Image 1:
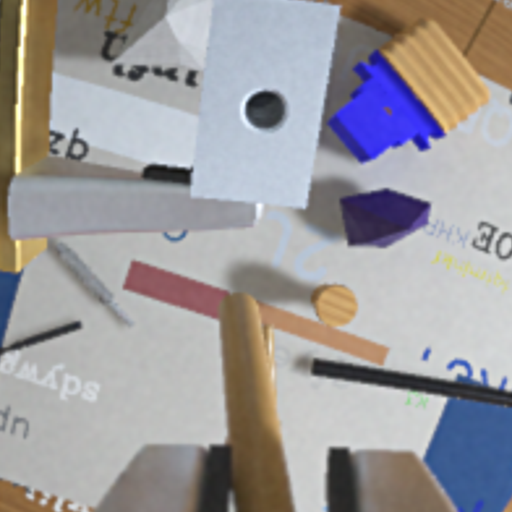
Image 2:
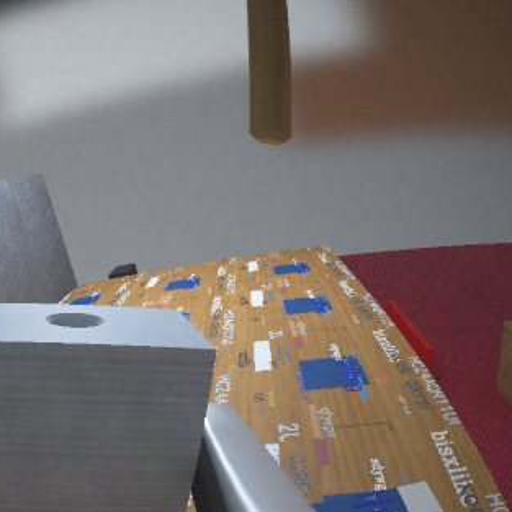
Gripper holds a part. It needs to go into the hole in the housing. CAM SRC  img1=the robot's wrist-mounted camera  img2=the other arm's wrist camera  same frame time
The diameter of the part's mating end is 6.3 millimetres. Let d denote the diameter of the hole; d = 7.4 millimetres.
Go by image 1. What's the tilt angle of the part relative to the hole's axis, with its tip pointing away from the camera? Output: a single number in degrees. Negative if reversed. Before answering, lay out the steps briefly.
If it were straight, the part would be seen about 25° from end-on
It's seen about 25° from end-on
Its rear end leans 25 - 25 = 0°
=> 0
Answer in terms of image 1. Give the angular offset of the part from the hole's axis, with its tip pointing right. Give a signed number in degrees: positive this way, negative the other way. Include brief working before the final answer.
Tip at (237, 307)
30 mm back along its center line: (251, 412)
If it were straight, that would be at (243, 412)
The difference has a component of 7.7 px right
At about 8.19 px/mm, that's 7.7 / 8.19 = 0.9 mm
Its rear end leans asin(0.9 / 30) = 2° that way, so its tip points left
=> -2
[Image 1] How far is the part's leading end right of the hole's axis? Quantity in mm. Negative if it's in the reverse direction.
-8.8
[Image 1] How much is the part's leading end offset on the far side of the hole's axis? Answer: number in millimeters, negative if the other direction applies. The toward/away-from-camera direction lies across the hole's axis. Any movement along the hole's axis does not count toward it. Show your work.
Image 1: tip at (237, 307), hole at (264, 110)
Image 2: tip at (270, 141), hole at (74, 319)
Let g be the gap along the axis, d the offset away from image 1's camera, and s the offset to the right in image 1
s ≈ -8.8 mm
In image 1 it looks 28.0 mm out along the axis: 0.17 g + 0.97 d + 0.19 s = 28.0
In image 2 it looks 27.7 mm out along the axis: 0.97 g + 0.07 d + 0.24 s = 27.7
Solving: g = 28.9 mm, d = 25.5 mm
=> +25.5
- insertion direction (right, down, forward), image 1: [-0.08, -0.58, 0.81]
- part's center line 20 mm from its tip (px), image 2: (267, 21)
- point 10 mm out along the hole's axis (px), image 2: (77, 252)
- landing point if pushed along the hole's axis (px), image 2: (251, 332)
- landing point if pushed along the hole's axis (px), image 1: (234, 244)
